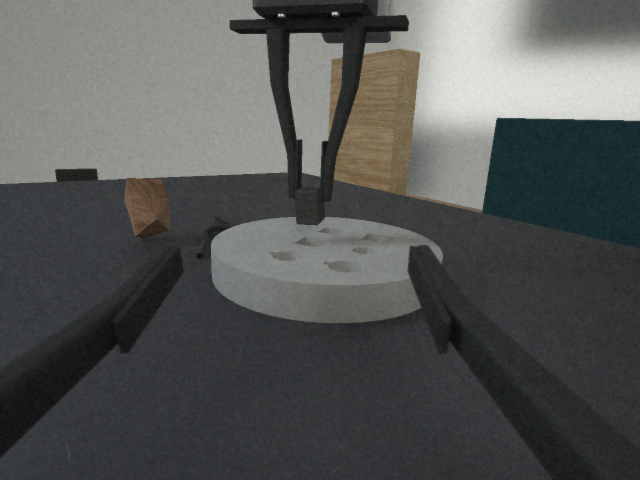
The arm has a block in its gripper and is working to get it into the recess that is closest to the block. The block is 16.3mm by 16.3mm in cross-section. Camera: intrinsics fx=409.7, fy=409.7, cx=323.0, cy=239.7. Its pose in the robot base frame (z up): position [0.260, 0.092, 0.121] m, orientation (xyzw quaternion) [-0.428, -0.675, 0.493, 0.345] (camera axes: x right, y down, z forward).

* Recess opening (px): [311, 242]
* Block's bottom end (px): [311, 222]
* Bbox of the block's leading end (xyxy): [297, 219, 323, 225]
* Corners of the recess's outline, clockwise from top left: [293, 243], [305, 236], [329, 240], [318, 247]
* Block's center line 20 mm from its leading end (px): [309, 194]
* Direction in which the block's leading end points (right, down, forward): [0.04, 0.95, 0.31]
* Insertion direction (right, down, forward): [-0.04, 0.96, 0.28]
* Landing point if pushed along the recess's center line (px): [310, 240]
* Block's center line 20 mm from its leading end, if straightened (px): [311, 194]

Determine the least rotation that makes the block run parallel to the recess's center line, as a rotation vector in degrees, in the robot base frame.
[-4, -4, 0]

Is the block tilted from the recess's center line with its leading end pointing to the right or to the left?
Right

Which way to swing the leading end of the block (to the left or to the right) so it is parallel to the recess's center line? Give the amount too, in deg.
Left, 5.0°

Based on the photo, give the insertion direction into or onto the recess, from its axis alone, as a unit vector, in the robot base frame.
[0.00, 0.00, -1.00]

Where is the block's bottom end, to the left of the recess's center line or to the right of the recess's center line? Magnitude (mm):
Left, 0.9 mm

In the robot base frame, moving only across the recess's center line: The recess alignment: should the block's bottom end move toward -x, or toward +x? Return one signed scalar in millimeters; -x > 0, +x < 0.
-2.5

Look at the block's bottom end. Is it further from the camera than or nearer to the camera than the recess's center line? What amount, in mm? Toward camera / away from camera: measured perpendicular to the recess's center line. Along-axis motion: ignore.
Hard to tell from this view: probably between 1.0 mm further and 12.0 mm further. I'd look again from closer, or from another side.

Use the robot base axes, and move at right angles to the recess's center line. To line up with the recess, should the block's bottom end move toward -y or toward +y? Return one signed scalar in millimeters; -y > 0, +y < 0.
-2.1
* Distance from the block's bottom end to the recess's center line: 3.2 mm
